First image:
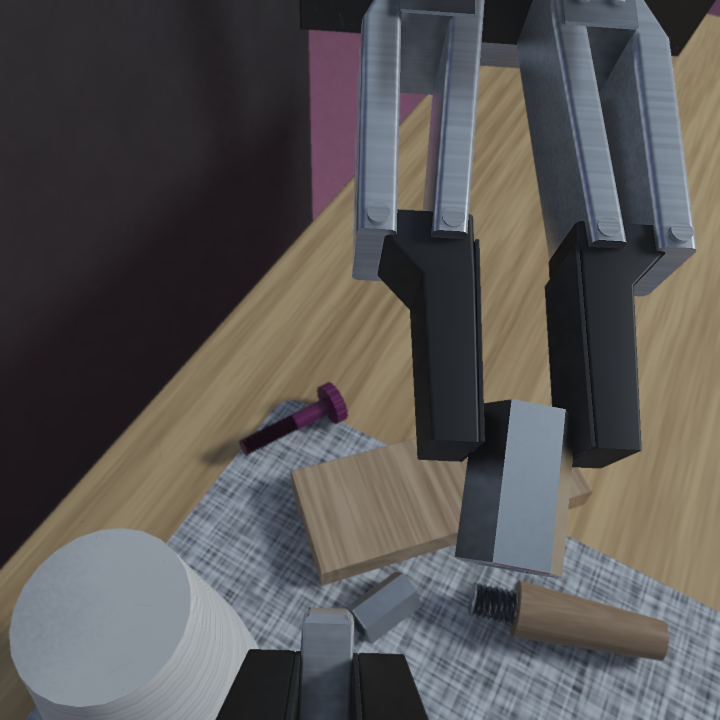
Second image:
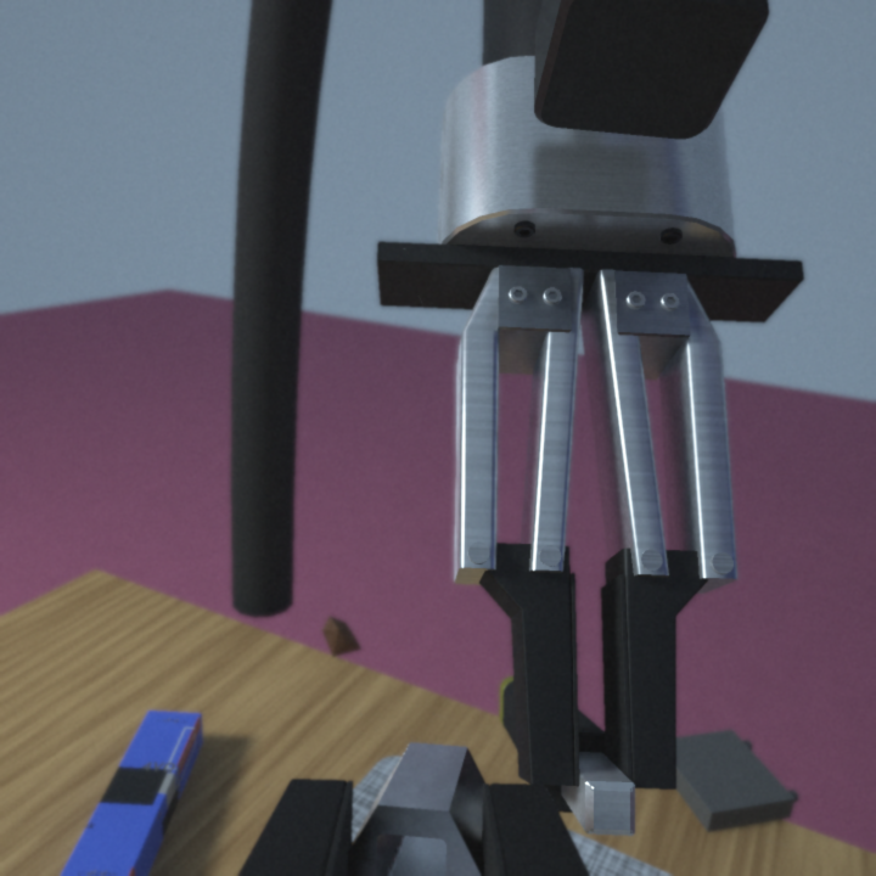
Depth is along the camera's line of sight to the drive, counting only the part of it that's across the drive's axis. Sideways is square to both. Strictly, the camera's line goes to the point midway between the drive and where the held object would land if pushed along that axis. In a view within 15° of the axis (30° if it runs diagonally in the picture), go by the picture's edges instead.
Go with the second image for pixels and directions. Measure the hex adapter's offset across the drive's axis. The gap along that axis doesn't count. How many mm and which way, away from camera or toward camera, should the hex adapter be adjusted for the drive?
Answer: 18.9 mm away from the camera.

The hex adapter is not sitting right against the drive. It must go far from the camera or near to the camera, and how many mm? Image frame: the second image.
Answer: Far from the camera, by 18.9 mm.

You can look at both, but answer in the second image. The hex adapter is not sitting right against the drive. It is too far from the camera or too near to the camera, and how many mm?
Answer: Too near to the camera, by 18.9 mm.

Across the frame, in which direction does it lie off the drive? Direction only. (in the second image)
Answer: left

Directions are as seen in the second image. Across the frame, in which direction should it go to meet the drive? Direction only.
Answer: right

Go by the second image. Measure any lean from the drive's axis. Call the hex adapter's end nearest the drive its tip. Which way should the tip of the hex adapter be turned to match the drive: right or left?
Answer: Left
